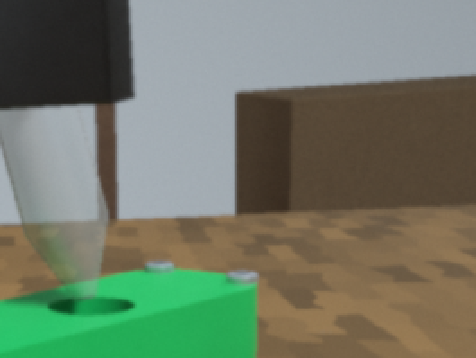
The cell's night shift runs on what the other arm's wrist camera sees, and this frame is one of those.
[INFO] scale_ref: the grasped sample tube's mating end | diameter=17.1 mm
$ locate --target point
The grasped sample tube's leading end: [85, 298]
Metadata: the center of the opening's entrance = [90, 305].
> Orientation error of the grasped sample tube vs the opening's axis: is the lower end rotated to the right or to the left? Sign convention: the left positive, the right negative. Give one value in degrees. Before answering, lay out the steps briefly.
Lower end at [85, 298]
30 mm back along its center line: [47, 157]
If it were straight, that would be at [82, 152]
The difference has a component of 34.6 px to the left
At about 5.06 px/mm, that's 34.6 / 5.06 = 6.8 mm
Its back end leans asin(6.8 / 30) = 13° that way, so its lower end points to the right
=> -13

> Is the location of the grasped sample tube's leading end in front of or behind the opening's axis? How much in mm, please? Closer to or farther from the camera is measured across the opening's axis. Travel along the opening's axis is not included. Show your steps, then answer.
Lower end at [85, 298], opening at [90, 305]
Gap along the axis ≈ 2.0 mm
Pushed straight in, it lands at [86, 307]
Its miss has a component of 1.6 px toward the viewer
Scale that way ≈ 1.04 px/mm
Offset = 1.6 / 1.04 = 1.5 mm
=> In front, 1.5 mm

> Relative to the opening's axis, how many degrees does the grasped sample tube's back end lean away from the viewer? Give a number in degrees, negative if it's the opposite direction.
+6

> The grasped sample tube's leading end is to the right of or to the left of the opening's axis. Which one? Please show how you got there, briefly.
Lower end at [85, 298], opening at [90, 305]
Gap along the axis ≈ 2.0 mm
Pushed straight in, it lands at [86, 307]
Its miss has a component of 4.9 px to the left
Scale that way ≈ 4.97 px/mm
Offset = 4.9 / 4.97 = 1.0 mm
=> Left

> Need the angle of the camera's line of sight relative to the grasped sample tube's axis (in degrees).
84 degrees

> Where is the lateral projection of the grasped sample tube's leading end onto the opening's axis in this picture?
[90, 296]
